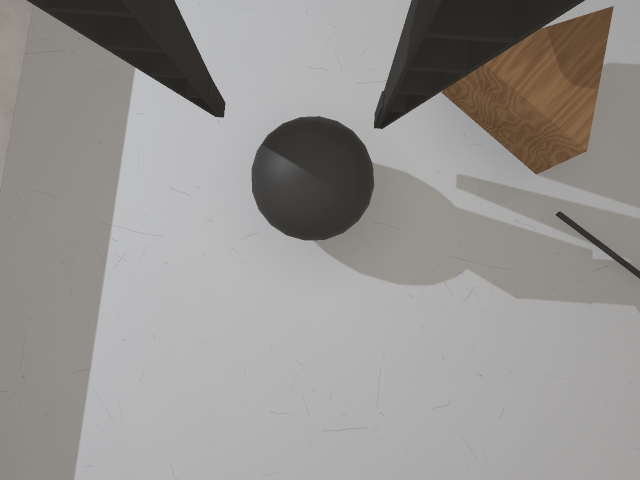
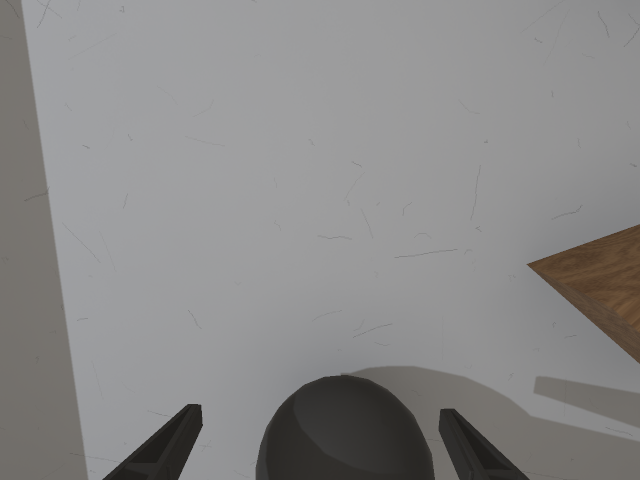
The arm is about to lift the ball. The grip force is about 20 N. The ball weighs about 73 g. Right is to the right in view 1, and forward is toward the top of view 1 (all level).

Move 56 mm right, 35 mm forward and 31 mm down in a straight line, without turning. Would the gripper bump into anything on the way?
Yes
